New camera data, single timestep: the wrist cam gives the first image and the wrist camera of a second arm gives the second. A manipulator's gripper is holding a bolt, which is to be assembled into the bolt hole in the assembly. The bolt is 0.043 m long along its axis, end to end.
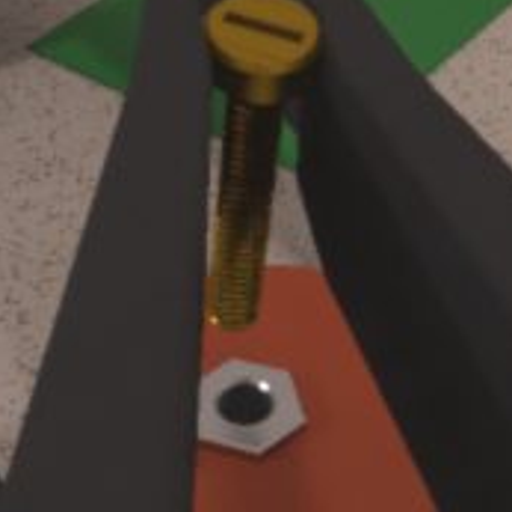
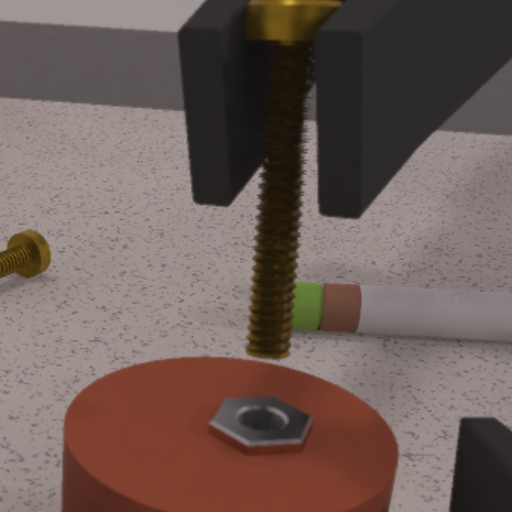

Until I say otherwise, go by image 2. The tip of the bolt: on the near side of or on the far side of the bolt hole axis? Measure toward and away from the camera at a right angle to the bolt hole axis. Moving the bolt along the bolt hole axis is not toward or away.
near side
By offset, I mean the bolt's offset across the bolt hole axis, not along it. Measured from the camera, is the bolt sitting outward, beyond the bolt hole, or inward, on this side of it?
Inward
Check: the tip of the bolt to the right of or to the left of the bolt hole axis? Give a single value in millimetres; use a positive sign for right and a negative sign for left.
-0.2
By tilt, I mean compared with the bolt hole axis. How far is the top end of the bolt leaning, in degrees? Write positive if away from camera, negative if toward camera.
+11°
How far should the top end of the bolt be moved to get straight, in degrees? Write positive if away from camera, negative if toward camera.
-11°
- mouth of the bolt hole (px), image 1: (244, 401)
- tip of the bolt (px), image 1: (232, 311)
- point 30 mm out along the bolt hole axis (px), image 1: (234, 193)
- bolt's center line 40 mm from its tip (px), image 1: (260, 47)
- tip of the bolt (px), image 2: (267, 354)
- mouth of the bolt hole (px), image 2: (261, 418)
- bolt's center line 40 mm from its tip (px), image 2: (294, 24)
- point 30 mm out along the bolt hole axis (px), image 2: (288, 204)
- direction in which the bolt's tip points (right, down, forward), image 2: [-0.03, 0.95, 0.31]
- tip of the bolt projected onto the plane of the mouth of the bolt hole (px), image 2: (258, 428)
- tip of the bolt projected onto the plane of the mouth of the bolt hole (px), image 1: (236, 382)
